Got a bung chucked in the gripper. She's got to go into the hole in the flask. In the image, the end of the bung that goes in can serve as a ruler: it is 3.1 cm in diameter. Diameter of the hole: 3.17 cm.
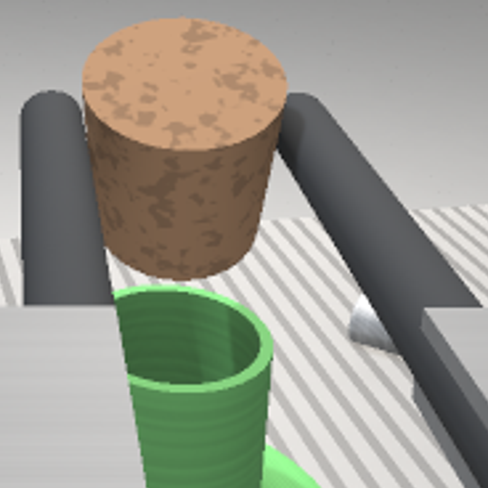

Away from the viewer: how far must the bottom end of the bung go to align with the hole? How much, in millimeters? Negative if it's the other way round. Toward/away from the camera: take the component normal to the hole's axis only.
-1.1
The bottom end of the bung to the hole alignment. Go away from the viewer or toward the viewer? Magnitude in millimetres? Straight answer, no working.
1.1 mm toward
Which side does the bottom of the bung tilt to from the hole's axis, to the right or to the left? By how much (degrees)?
0°
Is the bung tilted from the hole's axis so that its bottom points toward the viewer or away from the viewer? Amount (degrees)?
22° away
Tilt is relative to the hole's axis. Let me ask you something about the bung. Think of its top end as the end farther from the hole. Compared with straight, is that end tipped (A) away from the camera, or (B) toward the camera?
B
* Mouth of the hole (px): (173, 333)
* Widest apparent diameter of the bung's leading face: 163 px
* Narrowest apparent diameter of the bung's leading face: 120 px
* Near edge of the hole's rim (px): (170, 383)
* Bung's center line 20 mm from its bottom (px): (180, 135)
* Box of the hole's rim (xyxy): [87, 290, 260, 384]
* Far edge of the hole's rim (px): (175, 290)
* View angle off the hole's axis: 59°
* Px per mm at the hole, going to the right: 5.5
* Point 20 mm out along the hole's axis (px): (179, 235)
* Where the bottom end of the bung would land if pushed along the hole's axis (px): (169, 330)
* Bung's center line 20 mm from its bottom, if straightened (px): (182, 112)
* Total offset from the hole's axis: 1.3 mm
